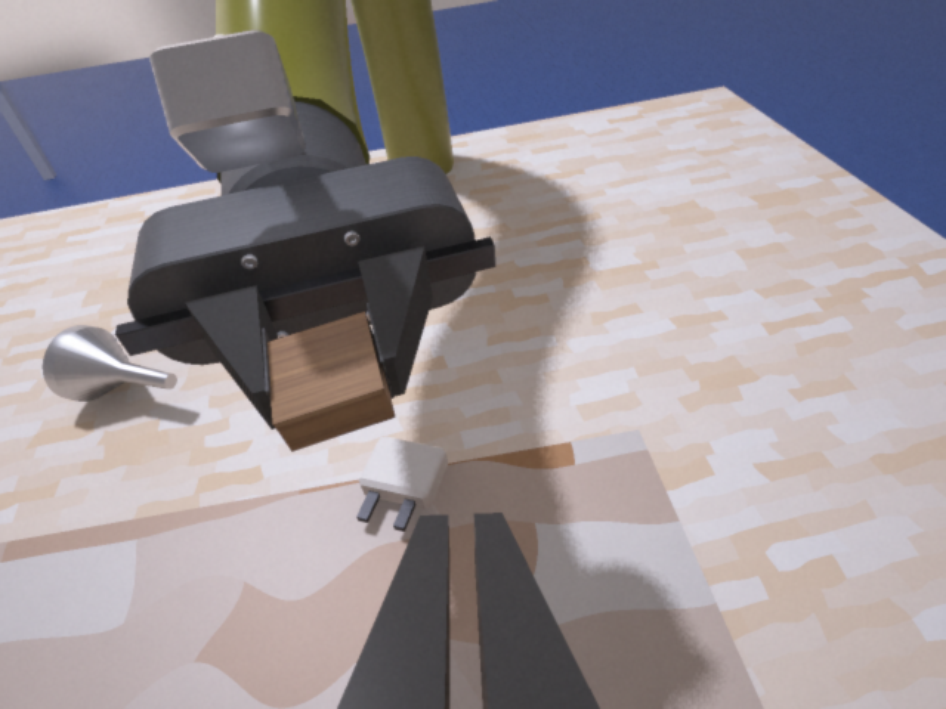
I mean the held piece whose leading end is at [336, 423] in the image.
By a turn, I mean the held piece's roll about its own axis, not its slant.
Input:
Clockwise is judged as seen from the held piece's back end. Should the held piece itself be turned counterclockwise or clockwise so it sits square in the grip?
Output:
Counterclockwise

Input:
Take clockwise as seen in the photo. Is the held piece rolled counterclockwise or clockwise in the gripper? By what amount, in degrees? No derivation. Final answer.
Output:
Counterclockwise, 4.9 deg

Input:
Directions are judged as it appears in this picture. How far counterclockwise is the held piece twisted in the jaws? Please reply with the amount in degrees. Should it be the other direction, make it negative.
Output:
4.9
